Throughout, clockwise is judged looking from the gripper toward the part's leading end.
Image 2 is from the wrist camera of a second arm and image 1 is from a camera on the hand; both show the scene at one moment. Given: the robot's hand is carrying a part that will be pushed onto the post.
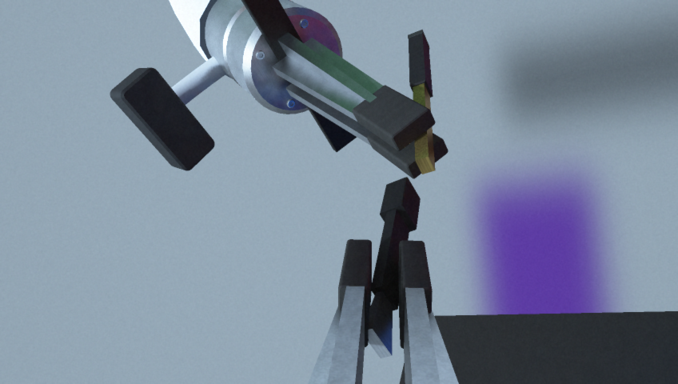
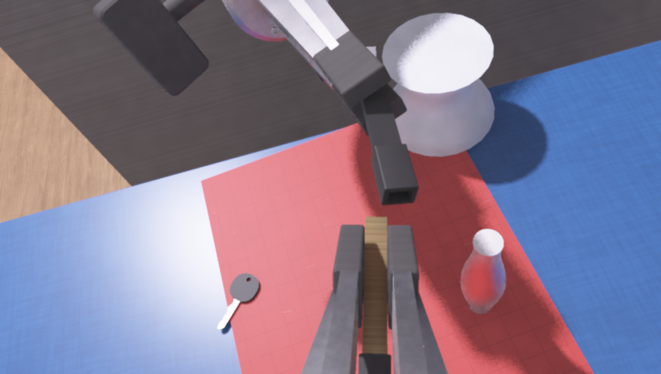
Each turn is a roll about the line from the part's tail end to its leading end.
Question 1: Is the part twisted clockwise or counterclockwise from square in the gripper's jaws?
Counterclockwise

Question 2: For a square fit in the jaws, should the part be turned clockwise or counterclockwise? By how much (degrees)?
29.1 deg clockwise
